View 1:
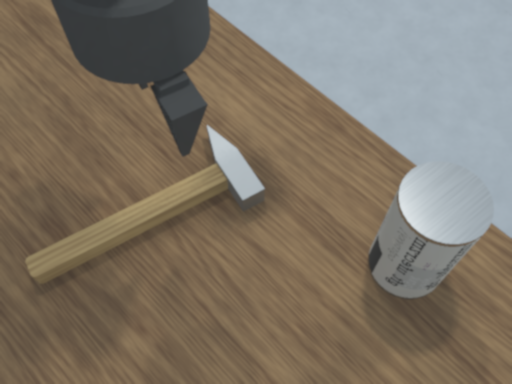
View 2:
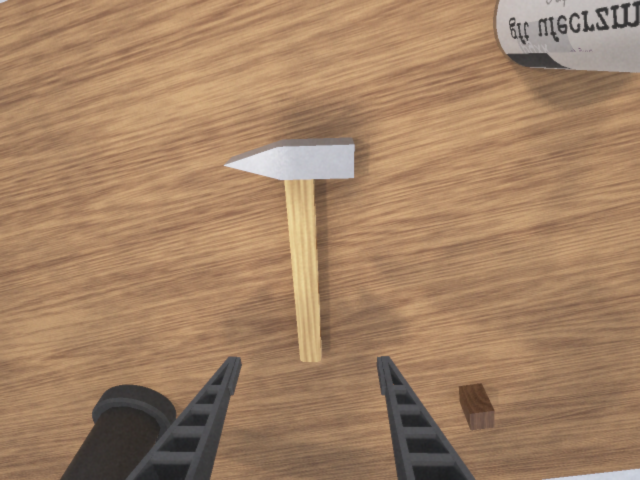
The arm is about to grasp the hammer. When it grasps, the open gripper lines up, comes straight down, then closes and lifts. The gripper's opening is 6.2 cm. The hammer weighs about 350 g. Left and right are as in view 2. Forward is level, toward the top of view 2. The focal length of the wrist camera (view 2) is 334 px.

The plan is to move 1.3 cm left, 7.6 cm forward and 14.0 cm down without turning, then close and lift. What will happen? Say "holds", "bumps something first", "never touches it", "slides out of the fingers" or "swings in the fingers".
never touches it
